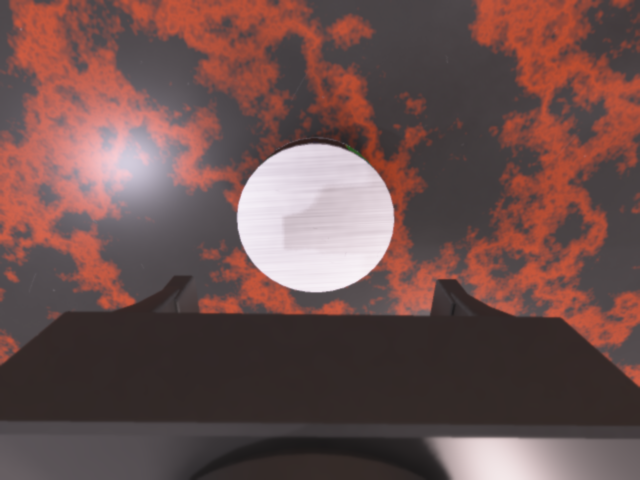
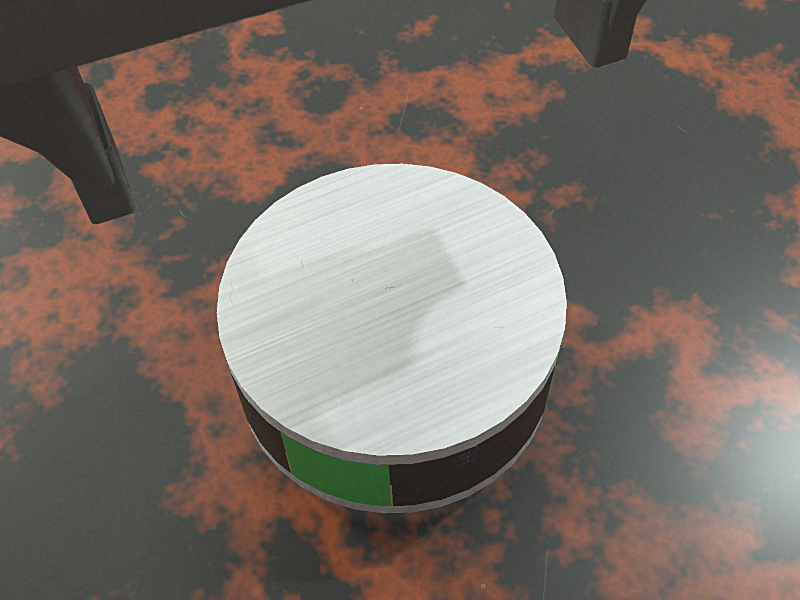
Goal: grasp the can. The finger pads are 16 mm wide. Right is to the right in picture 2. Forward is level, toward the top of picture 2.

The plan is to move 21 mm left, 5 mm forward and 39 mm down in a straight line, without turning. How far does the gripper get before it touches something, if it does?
All the way
